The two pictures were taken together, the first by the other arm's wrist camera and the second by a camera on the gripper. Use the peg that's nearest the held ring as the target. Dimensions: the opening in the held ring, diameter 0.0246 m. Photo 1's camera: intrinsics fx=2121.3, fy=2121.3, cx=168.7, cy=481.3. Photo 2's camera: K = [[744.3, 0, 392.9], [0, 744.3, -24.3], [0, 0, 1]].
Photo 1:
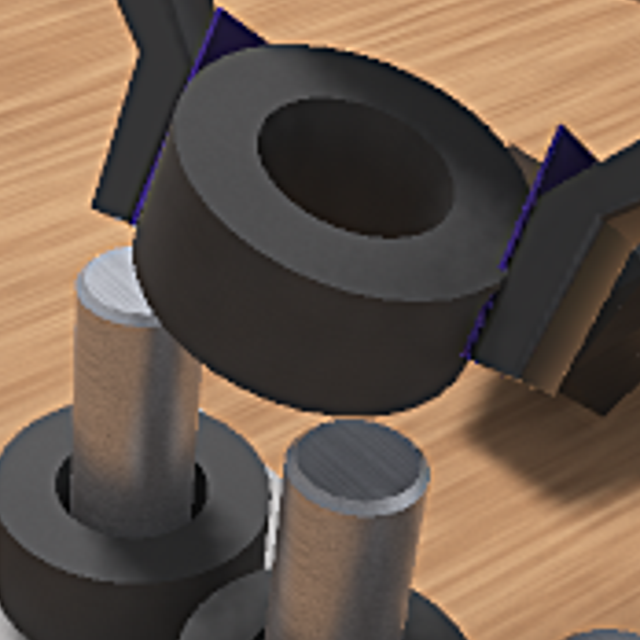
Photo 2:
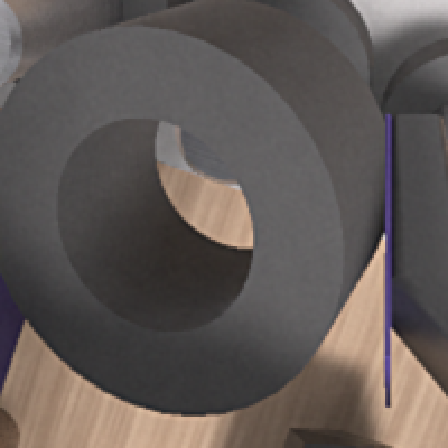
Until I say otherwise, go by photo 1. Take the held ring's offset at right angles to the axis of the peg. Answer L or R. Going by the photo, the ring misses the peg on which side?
L
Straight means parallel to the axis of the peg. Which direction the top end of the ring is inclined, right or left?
It is inclined to the right.
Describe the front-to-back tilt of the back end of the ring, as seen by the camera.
Leaning toward the camera
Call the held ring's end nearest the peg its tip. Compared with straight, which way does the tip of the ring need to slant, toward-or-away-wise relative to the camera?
Toward the camera
